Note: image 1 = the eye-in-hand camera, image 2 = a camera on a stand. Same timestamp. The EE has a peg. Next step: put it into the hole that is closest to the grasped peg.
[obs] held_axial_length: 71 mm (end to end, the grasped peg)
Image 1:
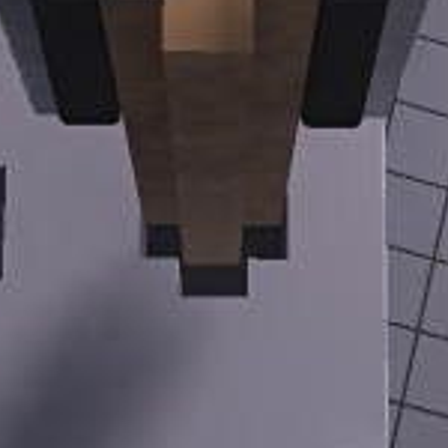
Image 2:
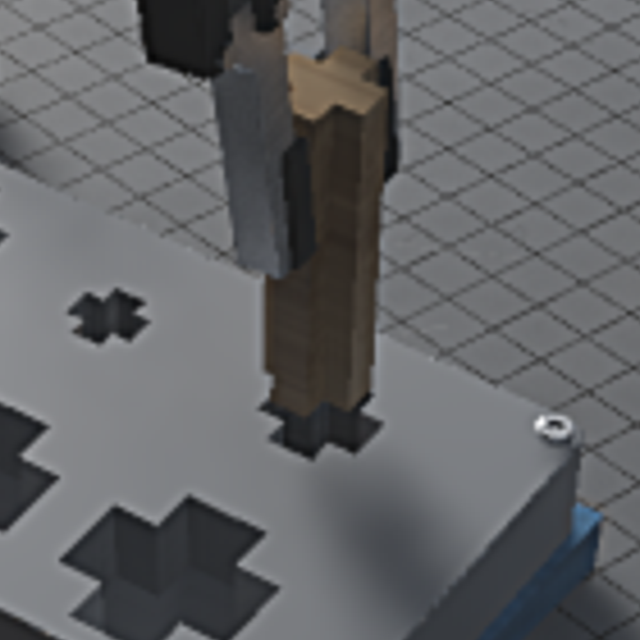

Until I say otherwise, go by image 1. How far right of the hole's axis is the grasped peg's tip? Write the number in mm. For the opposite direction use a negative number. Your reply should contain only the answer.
0
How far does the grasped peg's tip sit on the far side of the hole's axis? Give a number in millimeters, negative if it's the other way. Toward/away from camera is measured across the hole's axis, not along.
1
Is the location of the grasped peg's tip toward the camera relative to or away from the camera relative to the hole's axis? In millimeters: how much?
1 mm away
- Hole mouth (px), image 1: (213, 224)
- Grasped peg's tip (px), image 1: (212, 198)
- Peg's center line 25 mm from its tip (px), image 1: (211, 135)
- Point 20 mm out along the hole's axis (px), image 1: (212, 181)
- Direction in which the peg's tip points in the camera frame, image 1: [-0.01, 0.17, 0.99]
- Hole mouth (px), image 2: (321, 416)
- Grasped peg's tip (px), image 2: (317, 379)
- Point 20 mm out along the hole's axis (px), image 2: (324, 339)
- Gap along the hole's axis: 9 mm
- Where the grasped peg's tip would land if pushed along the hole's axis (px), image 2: (315, 414)
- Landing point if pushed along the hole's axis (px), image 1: (213, 217)
